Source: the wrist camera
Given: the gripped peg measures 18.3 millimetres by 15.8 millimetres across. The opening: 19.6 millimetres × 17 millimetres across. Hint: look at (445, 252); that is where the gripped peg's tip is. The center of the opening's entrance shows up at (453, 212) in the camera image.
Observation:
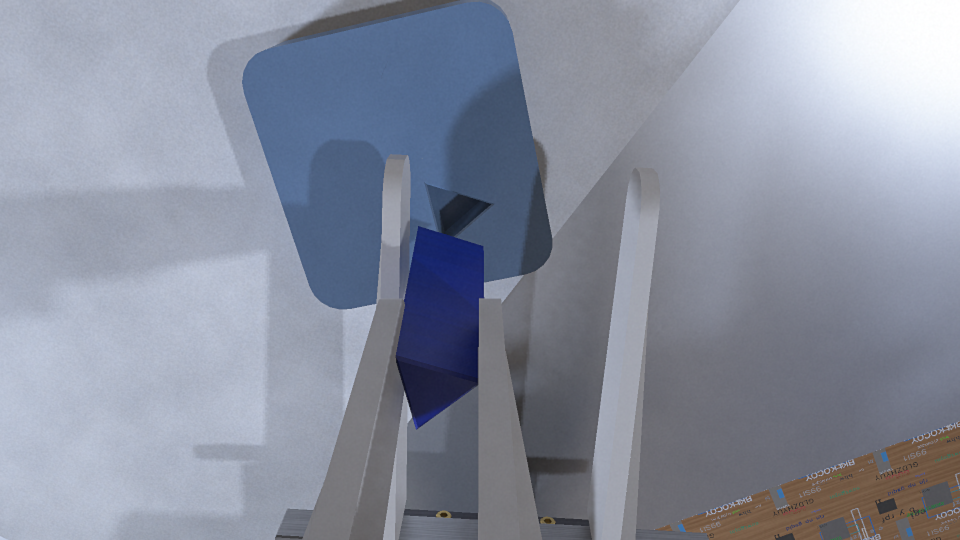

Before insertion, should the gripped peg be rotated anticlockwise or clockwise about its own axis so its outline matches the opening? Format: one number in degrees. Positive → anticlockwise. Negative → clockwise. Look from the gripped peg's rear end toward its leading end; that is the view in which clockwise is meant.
1

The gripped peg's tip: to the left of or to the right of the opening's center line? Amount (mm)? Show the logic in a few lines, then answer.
Leading end at (445, 252), opening at (453, 212)
Gap along the axis ≈ 18.7 mm
Pushed straight in, it lands at (448, 228)
Its miss has a component of 3.0 px to the left
Scale that way ≈ 3.43 px/mm
Offset = 3.0 / 3.43 = 0.9 mm
So: left, 0.9 mm

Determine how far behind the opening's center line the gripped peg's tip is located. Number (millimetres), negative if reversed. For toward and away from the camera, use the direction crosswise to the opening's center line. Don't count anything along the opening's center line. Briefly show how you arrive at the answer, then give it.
Leading end at (445, 252), opening at (453, 212)
Gap along the axis ≈ 18.7 mm
Pushed straight in, it lands at (448, 228)
Its miss has a component of 16.4 px away from the viewer
Scale that way ≈ 3.24 px/mm
Offset = 16.4 / 3.24 = 5.1 mm
So: 5.1

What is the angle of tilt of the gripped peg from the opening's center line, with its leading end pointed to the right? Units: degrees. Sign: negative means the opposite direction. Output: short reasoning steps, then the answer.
Leading end at (445, 252)
50 mm back along its center line: (435, 353)
If it were straight, that would be at (433, 341)
The difference has a component of 3.6 px to the right
At about 4.8 px/mm, that's 3.6 / 4.8 = 0.8 mm
Its rear end leans asin(0.8 / 50) = 1° that way, so its leading end points to the left
So: -1
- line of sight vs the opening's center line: 19°
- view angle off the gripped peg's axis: 25°
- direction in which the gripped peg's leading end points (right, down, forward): [0.00, -0.44, 0.90]
